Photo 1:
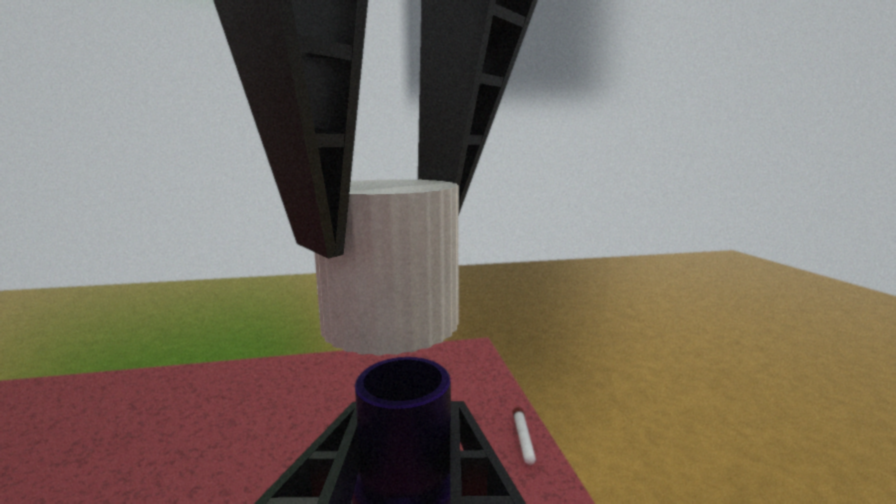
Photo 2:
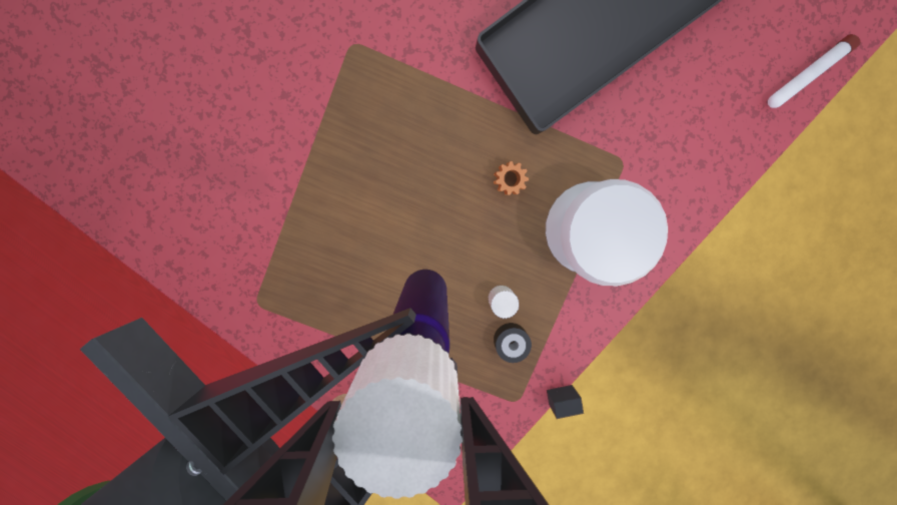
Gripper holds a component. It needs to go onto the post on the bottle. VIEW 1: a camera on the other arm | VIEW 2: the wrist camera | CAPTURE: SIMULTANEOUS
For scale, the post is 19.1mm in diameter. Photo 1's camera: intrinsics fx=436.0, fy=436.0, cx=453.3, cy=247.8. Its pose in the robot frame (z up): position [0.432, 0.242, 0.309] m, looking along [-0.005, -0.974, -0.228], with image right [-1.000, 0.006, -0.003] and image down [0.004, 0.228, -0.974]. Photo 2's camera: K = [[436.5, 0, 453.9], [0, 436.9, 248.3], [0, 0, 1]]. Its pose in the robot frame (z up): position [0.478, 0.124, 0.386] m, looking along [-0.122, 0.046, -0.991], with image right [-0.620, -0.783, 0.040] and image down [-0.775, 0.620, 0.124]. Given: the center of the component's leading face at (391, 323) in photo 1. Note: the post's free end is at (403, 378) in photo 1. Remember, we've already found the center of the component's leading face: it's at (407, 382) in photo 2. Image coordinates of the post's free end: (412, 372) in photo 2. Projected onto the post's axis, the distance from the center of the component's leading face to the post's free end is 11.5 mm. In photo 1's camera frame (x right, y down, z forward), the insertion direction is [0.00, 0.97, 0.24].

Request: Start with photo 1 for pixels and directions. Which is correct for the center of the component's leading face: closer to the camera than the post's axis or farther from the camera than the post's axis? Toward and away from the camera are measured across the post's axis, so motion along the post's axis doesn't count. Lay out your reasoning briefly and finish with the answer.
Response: Photo 1: leading end at (391, 323), post at (403, 378)
Photo 2: leading end at (407, 382), post at (412, 372)
Let g be the gap along the axis, d the offset away from photo 1's camera, and s the offset to the right in photo 1
s ≈ -2.0 mm
In photo 1 it looks 10.6 mm out along the axis: 0.86 g + 0.5 d + 0.01 s = 10.6
In photo 2 it looks 2.5 mm out along the axis: 0.4 g - 0.76 d + 0.52 s = 2.5
Solving: g = 11.5 mm, d = 1.4 mm
So: Farther
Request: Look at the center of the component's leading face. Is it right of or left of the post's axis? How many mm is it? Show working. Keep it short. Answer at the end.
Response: Leading end at (391, 323), post at (403, 378)
Gap along the axis ≈ 11.5 mm
Pushed straight on, it lands at (393, 375)
Its miss has a component of 9.8 px left
Scale that way ≈ 5.0 px/mm
Offset = 9.8 / 5.0 = 2.0 mm
So: Left, 2.0 mm
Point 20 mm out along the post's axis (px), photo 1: (399, 283)
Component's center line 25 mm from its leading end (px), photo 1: (385, 196)
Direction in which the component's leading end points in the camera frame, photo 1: [0.00, 0.97, 0.24]
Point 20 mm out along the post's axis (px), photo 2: (407, 406)
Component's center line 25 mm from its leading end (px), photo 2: (398, 433)
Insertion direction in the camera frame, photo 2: [-0.03, -0.13, 0.99]
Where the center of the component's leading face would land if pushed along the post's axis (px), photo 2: (410, 365)
